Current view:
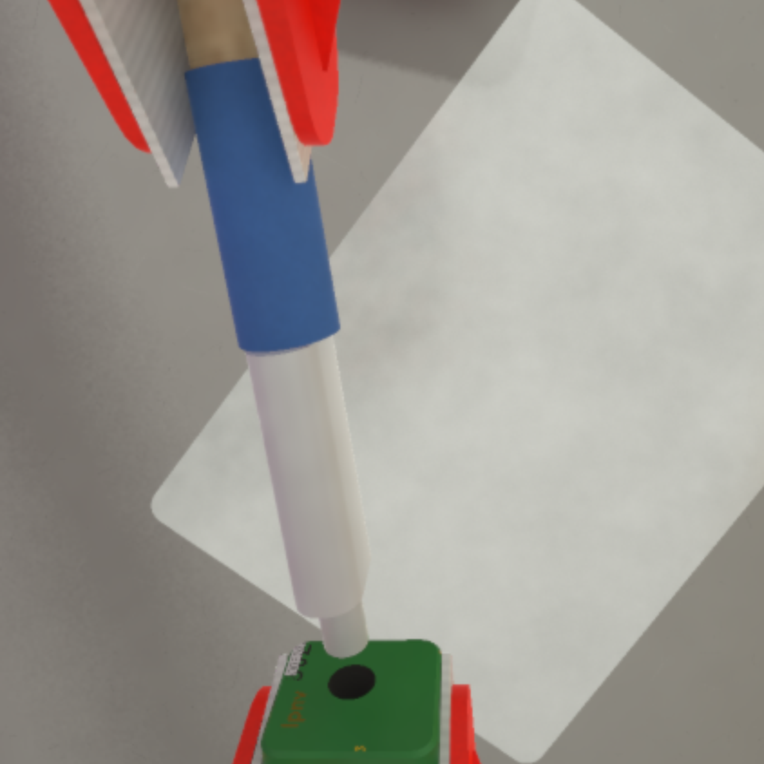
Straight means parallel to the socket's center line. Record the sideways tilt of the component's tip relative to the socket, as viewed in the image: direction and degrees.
Right, 3°
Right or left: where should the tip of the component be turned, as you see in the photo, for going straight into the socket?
left
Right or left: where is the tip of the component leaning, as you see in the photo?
right
